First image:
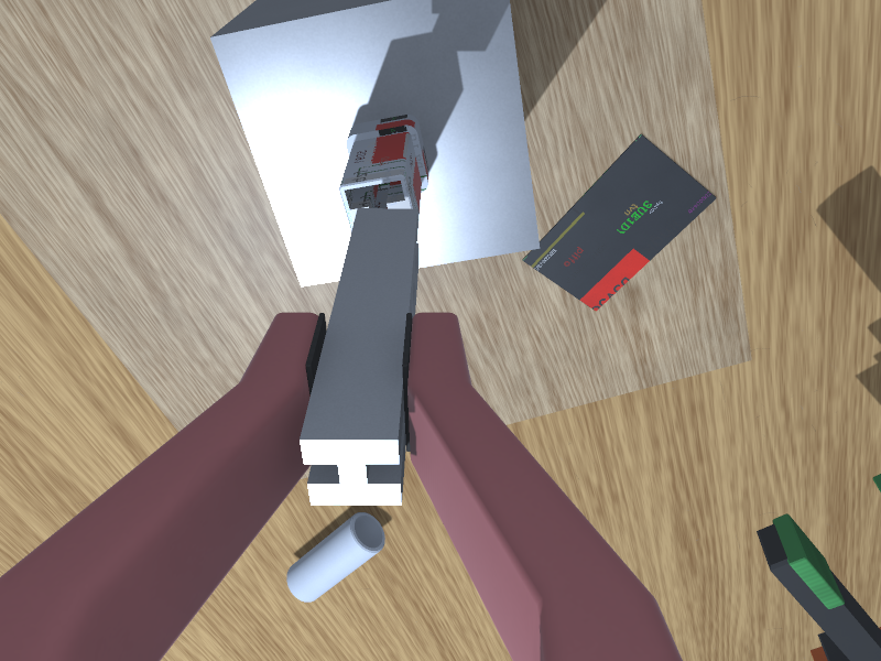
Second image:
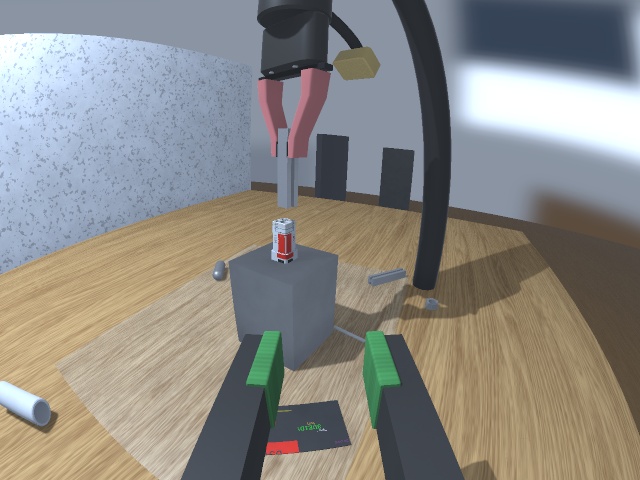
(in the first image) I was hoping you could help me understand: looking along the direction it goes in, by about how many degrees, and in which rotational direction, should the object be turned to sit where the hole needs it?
10.5° counterclockwise

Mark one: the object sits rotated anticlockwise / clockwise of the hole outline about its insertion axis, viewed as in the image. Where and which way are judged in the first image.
clockwise

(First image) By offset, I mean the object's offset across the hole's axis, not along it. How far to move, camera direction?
1.9 mm away from the camera.

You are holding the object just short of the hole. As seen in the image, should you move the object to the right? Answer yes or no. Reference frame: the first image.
No

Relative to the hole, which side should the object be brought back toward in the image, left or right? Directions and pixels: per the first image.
Left
